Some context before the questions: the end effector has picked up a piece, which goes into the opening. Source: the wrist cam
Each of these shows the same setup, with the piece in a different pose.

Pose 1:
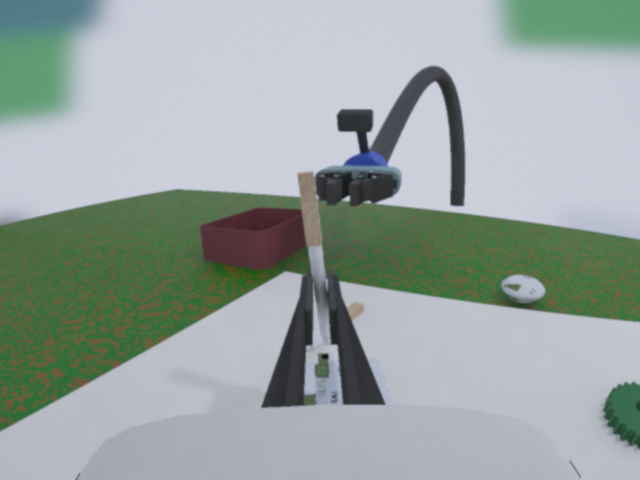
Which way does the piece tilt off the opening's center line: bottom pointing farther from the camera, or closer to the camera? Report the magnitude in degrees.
0 degrees

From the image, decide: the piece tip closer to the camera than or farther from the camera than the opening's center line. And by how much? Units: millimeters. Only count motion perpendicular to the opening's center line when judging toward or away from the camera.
0 mm

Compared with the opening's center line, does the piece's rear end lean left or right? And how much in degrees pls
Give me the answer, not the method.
left, 5 degrees

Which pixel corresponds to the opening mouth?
(325, 356)

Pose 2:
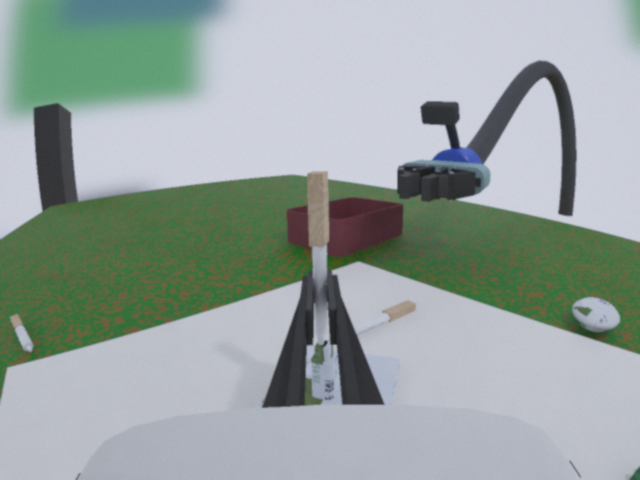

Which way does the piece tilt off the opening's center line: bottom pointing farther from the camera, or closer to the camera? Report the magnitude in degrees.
farther, 2 degrees

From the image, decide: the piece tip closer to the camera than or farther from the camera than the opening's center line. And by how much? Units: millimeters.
closer, 3 mm

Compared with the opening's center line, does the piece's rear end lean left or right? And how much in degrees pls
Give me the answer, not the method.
0 degrees

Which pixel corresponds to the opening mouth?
(323, 343)

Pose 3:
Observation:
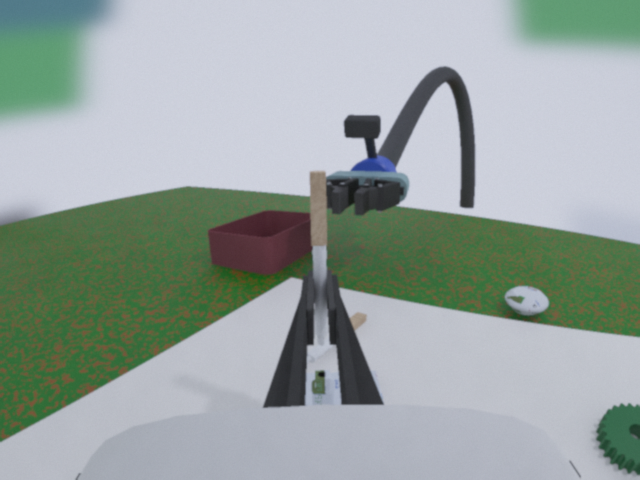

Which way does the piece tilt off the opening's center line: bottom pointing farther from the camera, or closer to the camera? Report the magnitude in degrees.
0 degrees

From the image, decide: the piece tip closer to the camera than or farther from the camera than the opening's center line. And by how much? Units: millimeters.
0 mm

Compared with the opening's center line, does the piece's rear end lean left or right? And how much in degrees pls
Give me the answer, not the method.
0 degrees

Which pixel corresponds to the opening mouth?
(322, 374)

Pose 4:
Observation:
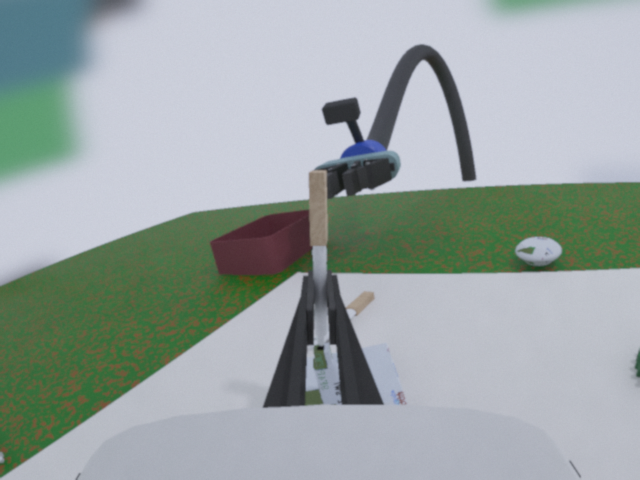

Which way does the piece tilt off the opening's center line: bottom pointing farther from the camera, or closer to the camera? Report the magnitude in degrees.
farther, 3 degrees

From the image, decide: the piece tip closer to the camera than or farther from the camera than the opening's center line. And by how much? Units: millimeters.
farther, 1 mm

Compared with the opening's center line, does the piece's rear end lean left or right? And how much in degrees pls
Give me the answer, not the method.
right, 10 degrees

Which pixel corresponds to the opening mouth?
(321, 347)
